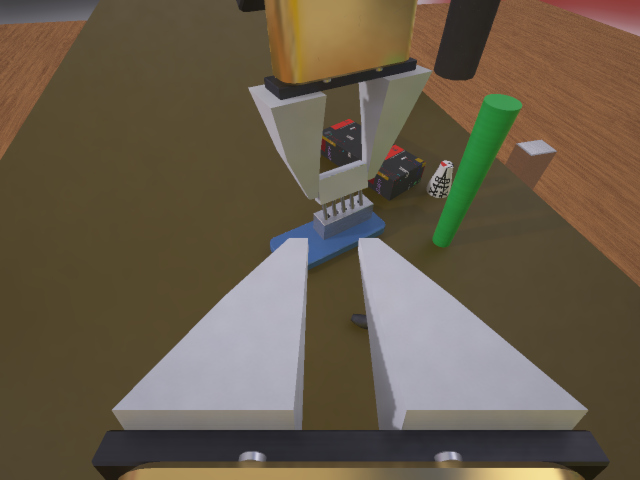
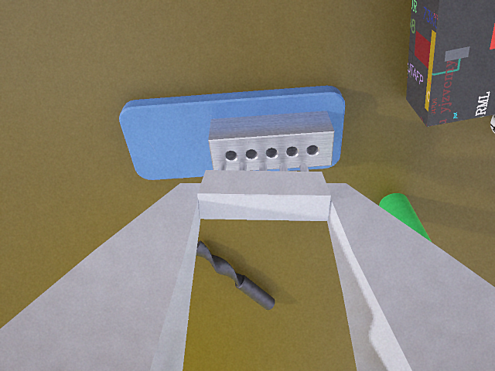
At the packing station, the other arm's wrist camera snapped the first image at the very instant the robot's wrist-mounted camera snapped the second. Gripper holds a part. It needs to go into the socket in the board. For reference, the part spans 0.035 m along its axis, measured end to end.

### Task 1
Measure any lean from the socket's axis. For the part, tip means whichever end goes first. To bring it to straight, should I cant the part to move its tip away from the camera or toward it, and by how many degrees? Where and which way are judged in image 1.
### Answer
Tip away from the camera, 10.5°
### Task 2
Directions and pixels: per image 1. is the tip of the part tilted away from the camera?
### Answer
no
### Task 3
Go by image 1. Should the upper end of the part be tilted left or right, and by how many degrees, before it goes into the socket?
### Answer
Right, 10.3 degrees
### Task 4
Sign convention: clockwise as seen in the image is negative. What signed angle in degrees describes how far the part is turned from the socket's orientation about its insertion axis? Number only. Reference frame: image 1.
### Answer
-4.3
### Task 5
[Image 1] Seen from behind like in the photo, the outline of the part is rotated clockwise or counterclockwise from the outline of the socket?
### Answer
clockwise
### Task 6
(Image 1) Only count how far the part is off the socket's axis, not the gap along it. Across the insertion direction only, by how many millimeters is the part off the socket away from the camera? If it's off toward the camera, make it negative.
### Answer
-5.8 mm
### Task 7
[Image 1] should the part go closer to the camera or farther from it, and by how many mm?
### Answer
farther from the camera, 5.8 mm
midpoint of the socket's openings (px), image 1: (344, 208)
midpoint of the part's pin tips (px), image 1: (343, 211)
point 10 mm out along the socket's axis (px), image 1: (345, 198)
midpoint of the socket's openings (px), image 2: (271, 153)
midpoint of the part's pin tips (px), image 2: (262, 166)
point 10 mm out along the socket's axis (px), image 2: (273, 168)
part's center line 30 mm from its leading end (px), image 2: (263, 200)
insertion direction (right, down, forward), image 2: [-0.01, -0.63, 0.78]
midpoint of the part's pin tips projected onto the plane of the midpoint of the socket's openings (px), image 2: (262, 163)
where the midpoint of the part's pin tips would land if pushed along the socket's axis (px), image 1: (343, 213)
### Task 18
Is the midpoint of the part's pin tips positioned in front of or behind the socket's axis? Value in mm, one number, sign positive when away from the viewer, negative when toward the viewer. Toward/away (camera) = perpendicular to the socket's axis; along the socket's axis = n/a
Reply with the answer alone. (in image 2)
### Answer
4.4
